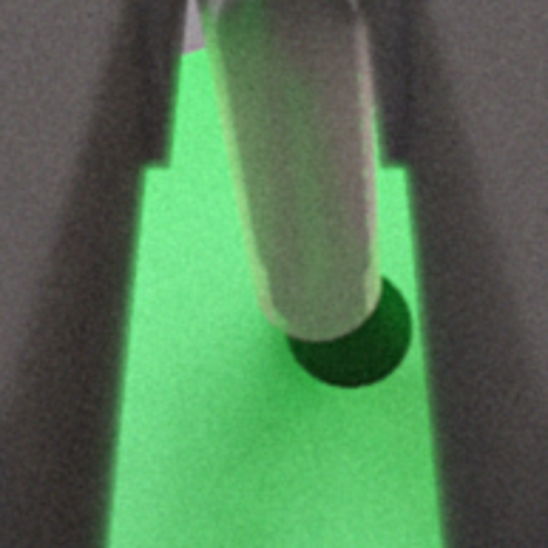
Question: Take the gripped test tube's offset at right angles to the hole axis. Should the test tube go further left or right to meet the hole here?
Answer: right

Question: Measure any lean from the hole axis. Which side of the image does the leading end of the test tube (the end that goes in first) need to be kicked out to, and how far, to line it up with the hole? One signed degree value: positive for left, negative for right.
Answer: 3°

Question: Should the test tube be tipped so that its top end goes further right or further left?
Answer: right
